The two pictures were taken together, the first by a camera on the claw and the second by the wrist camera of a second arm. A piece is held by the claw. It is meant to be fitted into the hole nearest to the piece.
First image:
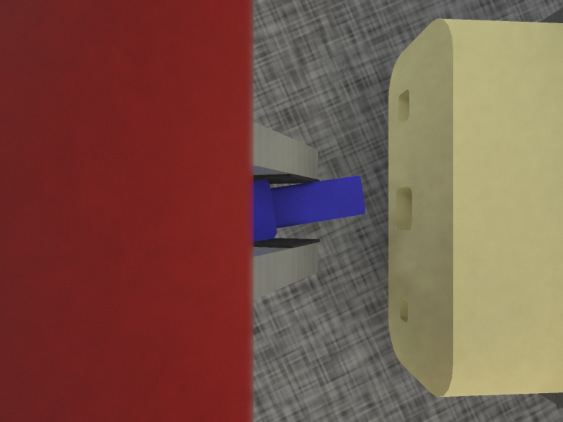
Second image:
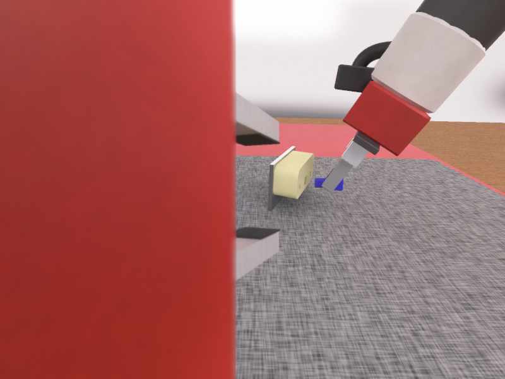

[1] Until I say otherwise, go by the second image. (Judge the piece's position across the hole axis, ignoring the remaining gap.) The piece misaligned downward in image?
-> Yes

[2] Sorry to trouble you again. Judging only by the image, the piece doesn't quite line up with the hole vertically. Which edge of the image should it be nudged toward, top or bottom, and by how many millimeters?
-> Top, 1 mm

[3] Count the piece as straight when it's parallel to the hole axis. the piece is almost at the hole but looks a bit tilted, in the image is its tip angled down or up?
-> its tip is angled down.

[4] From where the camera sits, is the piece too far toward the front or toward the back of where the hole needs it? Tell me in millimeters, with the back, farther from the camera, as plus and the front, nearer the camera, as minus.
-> -3 mm

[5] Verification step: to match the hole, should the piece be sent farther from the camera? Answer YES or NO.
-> YES

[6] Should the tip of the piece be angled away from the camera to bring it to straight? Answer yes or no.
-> yes

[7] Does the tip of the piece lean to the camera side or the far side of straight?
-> It leans to the camera side, by 6°.
